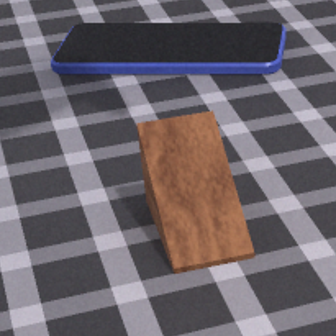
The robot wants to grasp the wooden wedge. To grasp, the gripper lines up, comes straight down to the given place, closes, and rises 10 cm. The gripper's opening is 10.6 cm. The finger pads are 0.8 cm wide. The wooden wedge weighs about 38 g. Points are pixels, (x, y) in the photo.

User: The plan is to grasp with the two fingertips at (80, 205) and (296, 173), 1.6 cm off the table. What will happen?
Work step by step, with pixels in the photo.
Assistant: Way in: clear.
The fingers overlap it by 1.7 cm from their tips.
Width at the pads: 3.8 cm
Once gripped, the pads press on it head-on.
Weight: about 38 g
Center of mass: (190, 191), 0.1 cm horizontally from the middle of where it's gripped
The pads can hold that.
Answer: It's held firmly, and lifts cleanly.
